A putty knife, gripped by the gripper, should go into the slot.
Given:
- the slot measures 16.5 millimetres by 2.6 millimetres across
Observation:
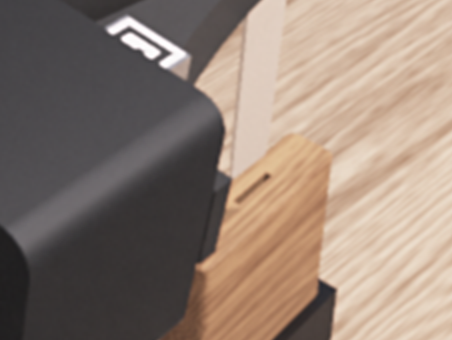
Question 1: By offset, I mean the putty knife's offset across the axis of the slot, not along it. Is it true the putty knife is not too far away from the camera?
Yes
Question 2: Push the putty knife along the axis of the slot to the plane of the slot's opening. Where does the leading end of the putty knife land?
(243, 221)
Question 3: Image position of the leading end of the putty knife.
(247, 166)
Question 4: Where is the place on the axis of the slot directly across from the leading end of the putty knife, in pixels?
(256, 133)
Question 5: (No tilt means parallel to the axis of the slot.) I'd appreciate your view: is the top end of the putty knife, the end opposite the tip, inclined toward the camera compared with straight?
Yes
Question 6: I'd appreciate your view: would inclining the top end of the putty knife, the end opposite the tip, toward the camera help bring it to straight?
No
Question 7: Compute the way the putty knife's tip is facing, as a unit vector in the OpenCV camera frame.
[-0.05, 0.77, 0.63]
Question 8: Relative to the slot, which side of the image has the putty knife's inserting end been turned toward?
Left
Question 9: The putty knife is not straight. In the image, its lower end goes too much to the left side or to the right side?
left
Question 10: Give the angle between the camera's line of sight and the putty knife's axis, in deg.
43
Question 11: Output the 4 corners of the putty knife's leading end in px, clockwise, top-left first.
(229, 179), (263, 153), (265, 154), (231, 180)
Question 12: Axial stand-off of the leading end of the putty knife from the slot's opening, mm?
21.4 mm
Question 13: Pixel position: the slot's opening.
(252, 187)
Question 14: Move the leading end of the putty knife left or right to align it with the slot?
Right
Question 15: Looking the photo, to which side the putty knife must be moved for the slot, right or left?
Right
